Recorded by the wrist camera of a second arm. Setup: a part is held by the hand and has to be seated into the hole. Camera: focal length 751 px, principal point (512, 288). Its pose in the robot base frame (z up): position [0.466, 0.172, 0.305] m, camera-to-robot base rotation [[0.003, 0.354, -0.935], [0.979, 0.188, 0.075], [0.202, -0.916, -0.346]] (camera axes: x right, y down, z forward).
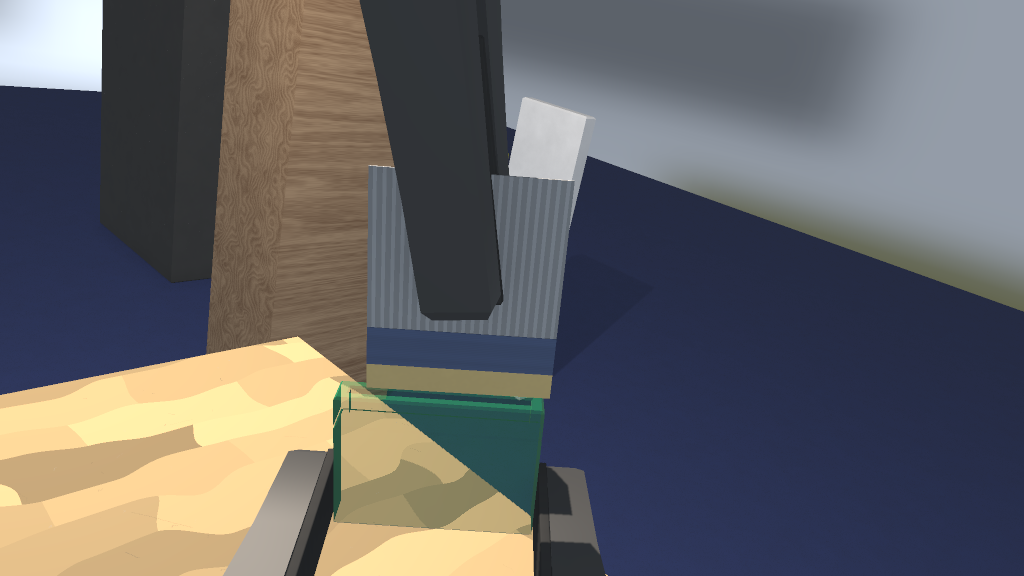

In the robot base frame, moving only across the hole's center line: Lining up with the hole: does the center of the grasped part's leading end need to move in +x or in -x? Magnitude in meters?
-x, 0.0053 m
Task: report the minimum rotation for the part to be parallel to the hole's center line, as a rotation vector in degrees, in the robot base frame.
[0, -1, 0]
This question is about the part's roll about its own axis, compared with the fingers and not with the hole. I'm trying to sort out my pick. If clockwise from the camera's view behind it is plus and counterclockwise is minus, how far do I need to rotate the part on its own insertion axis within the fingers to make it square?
12°
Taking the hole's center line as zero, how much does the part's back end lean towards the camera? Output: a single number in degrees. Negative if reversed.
1
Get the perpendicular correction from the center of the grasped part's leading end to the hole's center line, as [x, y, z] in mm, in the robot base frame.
[-5.3, -2.9, -0.3]
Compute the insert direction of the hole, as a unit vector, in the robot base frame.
[-0.01, 0.12, -0.99]
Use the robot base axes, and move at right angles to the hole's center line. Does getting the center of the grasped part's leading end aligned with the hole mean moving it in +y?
No
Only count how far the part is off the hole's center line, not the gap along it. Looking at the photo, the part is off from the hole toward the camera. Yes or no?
Yes
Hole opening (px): (441, 395)
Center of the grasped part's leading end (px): (458, 392)
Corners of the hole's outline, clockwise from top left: (351, 386), (531, 399), (531, 404), (348, 392)
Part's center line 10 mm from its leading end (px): (462, 332)
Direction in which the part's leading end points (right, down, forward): [-0.08, 0.92, 0.38]
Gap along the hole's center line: 0.0038 m
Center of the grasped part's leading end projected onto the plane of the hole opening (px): (457, 414)
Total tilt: 1°
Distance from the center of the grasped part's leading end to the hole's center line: 0.0061 m
